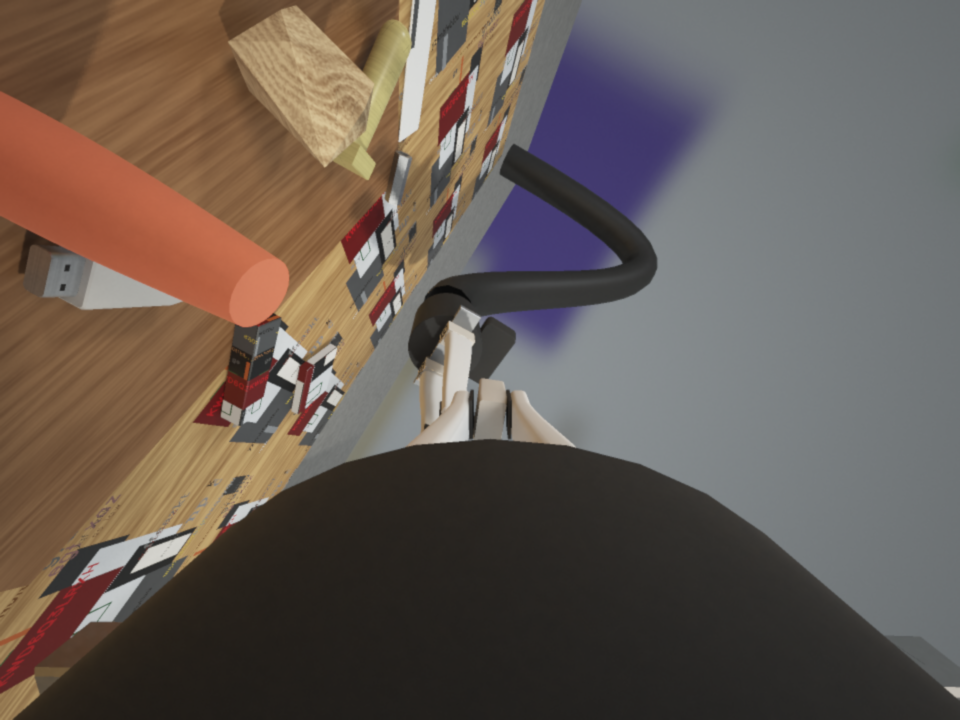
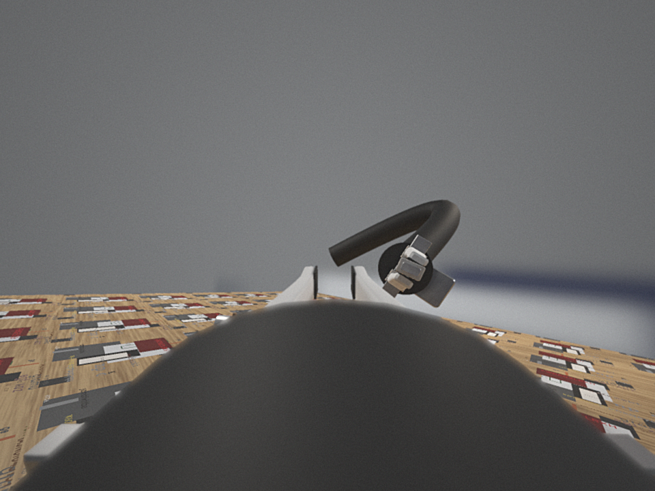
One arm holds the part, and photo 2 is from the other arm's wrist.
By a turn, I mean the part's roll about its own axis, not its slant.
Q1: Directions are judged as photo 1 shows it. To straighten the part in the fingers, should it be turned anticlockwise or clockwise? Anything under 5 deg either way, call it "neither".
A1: anticlockwise

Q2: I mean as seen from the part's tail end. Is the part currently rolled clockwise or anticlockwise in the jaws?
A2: clockwise
